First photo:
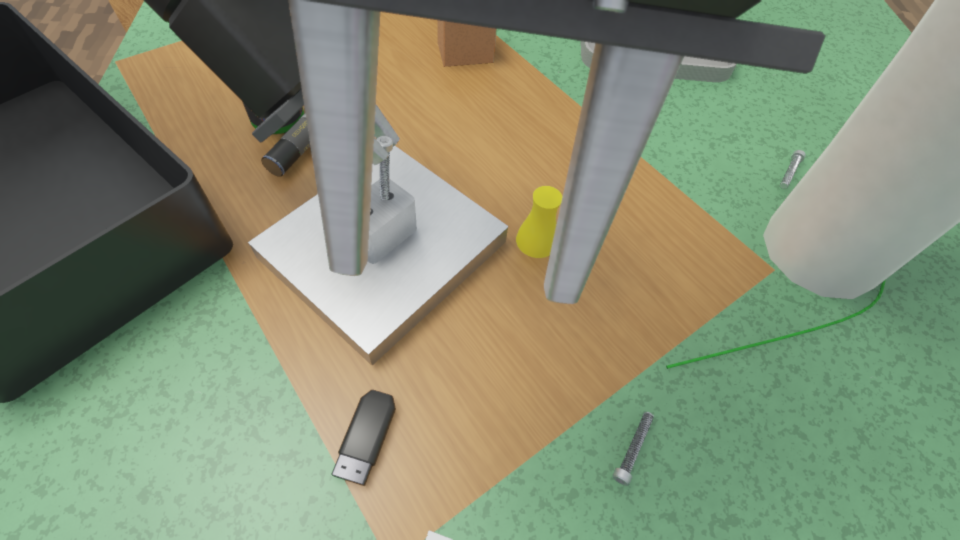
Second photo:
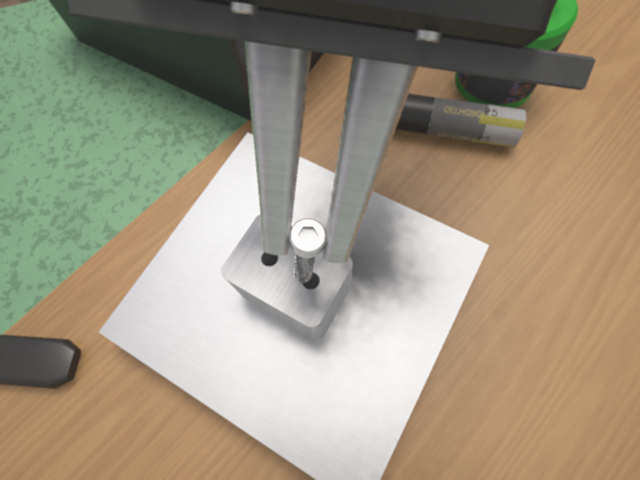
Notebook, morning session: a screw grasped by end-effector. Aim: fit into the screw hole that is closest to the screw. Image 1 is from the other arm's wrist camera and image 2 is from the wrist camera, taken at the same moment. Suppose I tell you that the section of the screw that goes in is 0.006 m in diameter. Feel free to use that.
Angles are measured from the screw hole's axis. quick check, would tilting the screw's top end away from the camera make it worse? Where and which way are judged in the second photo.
no

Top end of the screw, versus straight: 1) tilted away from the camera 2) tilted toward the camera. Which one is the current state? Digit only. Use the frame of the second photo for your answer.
2

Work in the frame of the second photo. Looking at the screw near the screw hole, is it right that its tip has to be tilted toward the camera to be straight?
Yes

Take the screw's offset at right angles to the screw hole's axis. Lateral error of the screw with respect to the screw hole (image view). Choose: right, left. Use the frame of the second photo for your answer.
Left

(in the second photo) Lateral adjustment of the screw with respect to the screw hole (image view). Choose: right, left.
Right

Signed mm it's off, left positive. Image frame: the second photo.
2.0 mm

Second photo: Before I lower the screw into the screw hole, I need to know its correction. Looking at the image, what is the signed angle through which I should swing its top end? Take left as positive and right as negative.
6°

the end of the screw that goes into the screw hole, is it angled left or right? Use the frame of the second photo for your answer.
left

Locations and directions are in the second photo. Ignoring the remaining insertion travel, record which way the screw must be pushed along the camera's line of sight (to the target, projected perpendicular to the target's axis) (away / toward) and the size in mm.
Toward, 2.5 mm

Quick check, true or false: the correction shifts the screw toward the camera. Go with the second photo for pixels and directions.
True
